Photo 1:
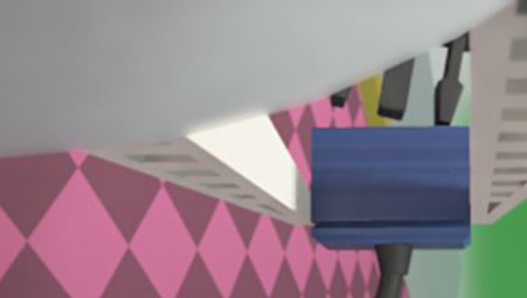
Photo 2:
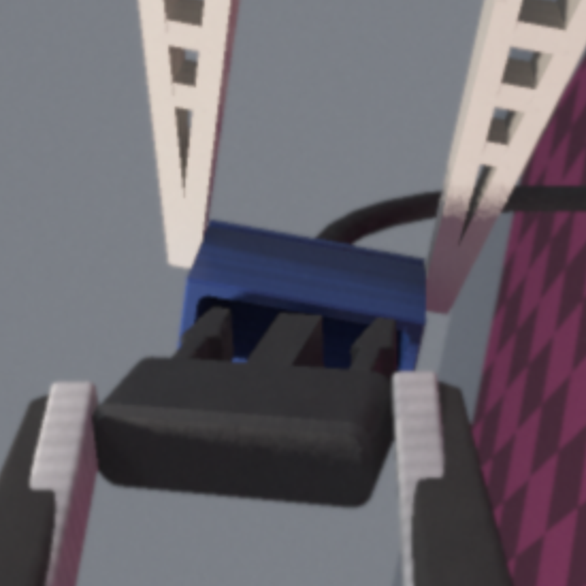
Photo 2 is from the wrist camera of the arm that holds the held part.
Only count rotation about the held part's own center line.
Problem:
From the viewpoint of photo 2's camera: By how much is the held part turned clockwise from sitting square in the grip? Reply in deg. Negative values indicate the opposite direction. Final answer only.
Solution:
0.4
